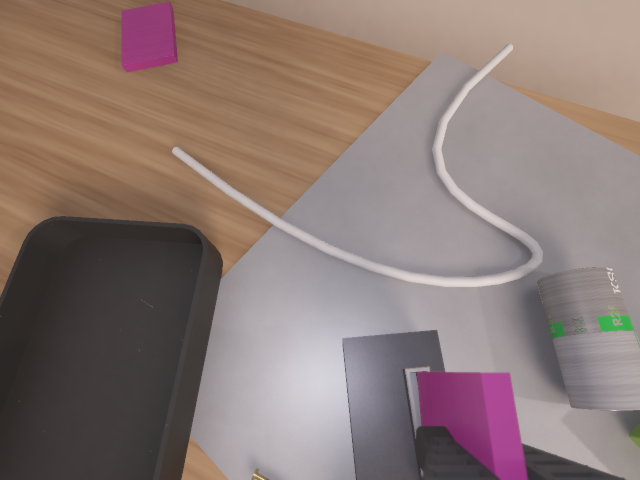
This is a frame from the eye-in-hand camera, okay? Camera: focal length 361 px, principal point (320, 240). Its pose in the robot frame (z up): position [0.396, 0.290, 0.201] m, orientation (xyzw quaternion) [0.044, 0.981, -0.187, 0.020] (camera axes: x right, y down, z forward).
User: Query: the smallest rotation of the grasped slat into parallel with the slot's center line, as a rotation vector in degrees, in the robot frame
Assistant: [2, 3, 0]
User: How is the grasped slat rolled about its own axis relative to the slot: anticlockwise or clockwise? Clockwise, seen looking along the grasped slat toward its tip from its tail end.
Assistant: Clockwise
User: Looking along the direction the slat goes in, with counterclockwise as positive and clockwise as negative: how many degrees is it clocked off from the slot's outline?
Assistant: -4.6°
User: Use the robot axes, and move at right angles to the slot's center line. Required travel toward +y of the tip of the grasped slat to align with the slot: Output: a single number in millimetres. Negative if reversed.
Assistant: 0
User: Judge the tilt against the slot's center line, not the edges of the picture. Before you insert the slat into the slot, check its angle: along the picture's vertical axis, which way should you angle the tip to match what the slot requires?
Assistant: Down
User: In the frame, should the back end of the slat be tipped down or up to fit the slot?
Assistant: up
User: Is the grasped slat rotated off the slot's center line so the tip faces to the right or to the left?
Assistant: Left
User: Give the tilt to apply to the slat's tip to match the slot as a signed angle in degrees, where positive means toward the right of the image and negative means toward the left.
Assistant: +3.2°
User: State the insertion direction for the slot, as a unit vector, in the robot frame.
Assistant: [0.00, 0.00, -1.00]
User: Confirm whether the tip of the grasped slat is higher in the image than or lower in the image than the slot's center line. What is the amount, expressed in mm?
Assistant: 0 mm
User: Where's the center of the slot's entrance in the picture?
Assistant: (427, 426)
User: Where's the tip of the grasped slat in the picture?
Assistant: (430, 427)
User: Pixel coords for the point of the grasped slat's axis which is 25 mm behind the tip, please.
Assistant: (453, 439)
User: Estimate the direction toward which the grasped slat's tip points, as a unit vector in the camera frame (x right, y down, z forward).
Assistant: [0.00, 0.34, 0.94]
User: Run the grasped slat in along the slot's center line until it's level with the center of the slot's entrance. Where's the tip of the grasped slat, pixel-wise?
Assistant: (427, 426)
